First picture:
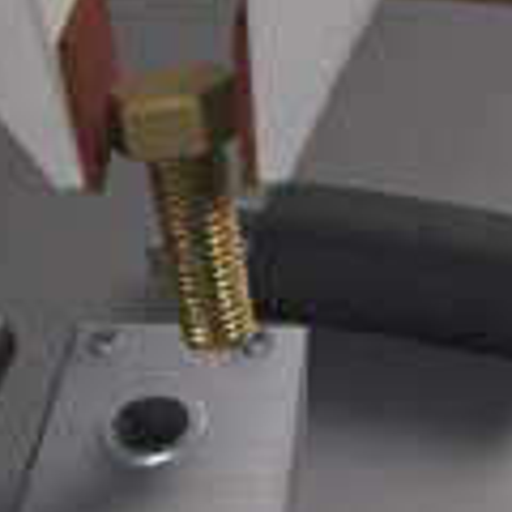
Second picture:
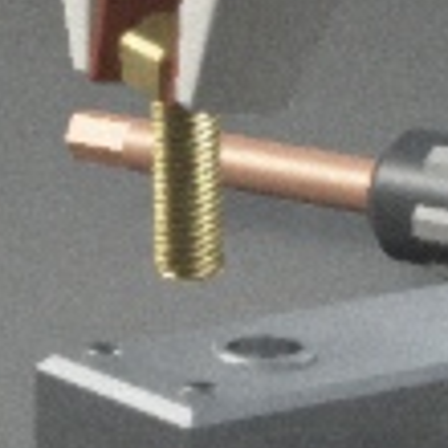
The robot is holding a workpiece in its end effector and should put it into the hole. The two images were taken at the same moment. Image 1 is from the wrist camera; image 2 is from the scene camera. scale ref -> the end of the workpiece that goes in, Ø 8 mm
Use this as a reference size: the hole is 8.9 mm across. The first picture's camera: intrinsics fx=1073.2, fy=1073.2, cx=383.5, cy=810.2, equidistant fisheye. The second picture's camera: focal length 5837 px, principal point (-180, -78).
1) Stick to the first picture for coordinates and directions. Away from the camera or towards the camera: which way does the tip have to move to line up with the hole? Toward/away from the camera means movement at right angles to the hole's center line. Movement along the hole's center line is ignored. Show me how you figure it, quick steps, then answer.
The first picture: tip at (218, 336), hole at (150, 421)
The second picture: tip at (189, 268), hole at (264, 347)
Let g be the gap along the axis, d the offset away from the first picture's camera, and s the offset to the right in the first picture
s ≈ 8.4 mm
In the first picture it looks 8.1 mm out along the axis: 0.73 g + 0.68 d - 0.03 s = 8.1
In the second picture it looks 8.8 mm out along the axis: 0.96 g - 0.21 d + 0.17 s = 8.8
Solving: g = 8.4 mm, d = 3.3 mm
=> Towards
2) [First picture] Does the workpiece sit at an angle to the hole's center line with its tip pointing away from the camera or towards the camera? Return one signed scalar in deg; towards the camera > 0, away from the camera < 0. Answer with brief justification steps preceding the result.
If it were straight, the workpiece would be seen about 51° from end-on
It's seen about 60° from end-on
Its rear end leans 60 - 51 = 9° away from the camera, so its tip points towards the camera
=> 9
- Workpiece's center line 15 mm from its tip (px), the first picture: (195, 213)
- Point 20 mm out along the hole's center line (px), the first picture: (129, 278)
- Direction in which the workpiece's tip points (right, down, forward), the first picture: [0.06, 0.55, 0.83]
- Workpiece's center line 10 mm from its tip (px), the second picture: (188, 188)
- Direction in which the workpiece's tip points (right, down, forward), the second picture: [0.05, 0.93, 0.36]
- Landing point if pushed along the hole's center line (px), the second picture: (189, 339)
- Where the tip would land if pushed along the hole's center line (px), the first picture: (223, 392)
